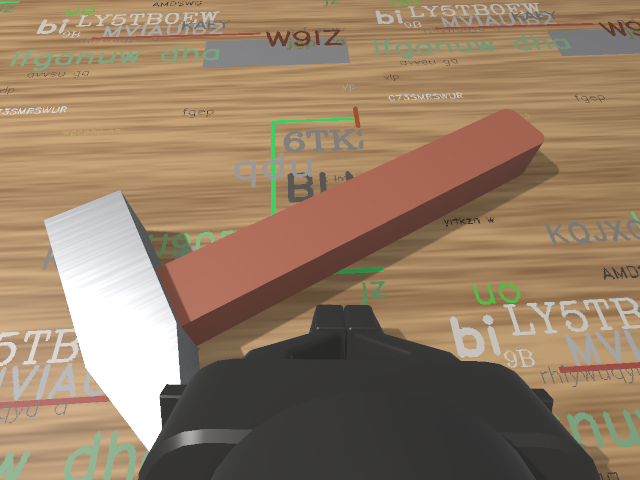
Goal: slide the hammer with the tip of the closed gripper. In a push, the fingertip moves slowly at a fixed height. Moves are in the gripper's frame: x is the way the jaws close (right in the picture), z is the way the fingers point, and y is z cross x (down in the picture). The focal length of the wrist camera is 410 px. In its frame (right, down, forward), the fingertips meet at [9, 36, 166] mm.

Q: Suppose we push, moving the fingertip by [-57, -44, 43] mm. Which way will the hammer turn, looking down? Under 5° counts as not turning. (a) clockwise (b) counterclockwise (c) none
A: b

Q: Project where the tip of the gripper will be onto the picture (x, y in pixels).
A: [222, 204]
